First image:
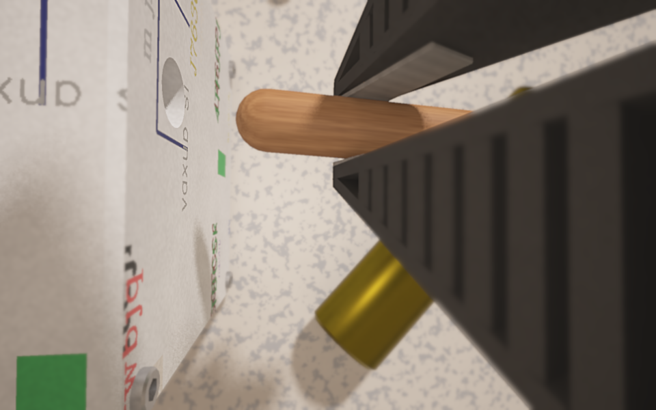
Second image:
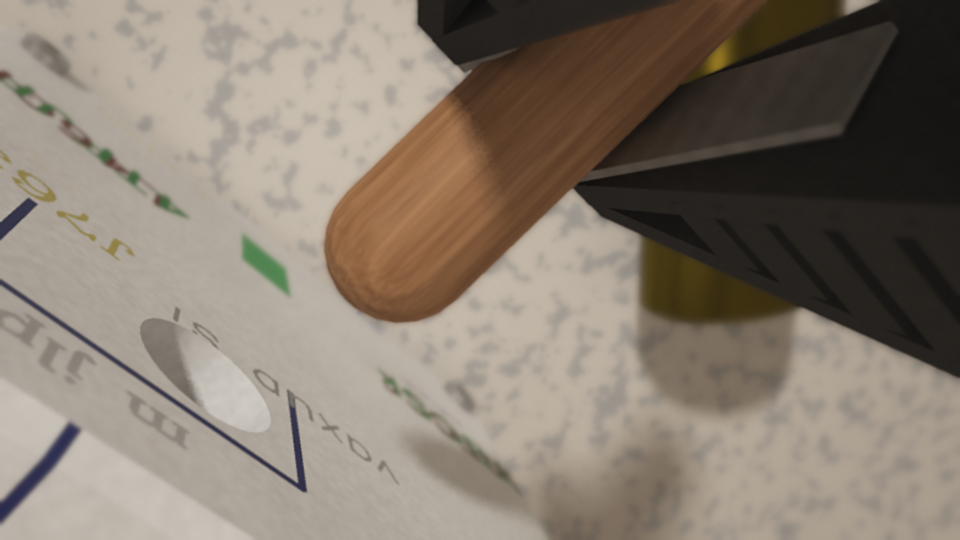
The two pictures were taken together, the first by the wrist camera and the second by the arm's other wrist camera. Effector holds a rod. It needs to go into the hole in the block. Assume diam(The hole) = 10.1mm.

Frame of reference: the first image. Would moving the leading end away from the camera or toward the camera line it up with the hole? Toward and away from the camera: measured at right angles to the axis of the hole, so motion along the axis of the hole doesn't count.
Away
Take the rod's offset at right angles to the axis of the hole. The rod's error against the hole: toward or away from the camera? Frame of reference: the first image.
Toward
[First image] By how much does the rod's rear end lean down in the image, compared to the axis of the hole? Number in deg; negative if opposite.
3
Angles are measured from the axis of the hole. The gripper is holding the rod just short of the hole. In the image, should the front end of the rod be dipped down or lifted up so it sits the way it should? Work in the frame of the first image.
down
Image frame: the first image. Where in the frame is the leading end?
(236, 118)
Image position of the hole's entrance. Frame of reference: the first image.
(174, 93)
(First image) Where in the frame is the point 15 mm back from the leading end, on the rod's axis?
(332, 127)
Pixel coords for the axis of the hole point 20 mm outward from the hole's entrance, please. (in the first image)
(306, 101)
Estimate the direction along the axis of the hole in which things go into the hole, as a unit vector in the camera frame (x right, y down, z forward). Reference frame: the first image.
[-0.99, -0.01, -0.13]
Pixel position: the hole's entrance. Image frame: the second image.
(208, 374)
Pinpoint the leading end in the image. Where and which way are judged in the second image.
(347, 299)
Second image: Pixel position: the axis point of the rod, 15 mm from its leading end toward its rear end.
(517, 134)
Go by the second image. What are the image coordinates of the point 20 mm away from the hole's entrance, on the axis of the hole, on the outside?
(429, 140)
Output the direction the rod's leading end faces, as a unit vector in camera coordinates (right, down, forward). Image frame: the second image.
[-0.72, 0.69, 0.00]
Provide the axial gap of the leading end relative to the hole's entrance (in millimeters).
9.2
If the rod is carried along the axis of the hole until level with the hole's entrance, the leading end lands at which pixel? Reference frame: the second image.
(248, 403)
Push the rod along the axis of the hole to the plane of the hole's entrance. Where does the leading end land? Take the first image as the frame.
(174, 115)
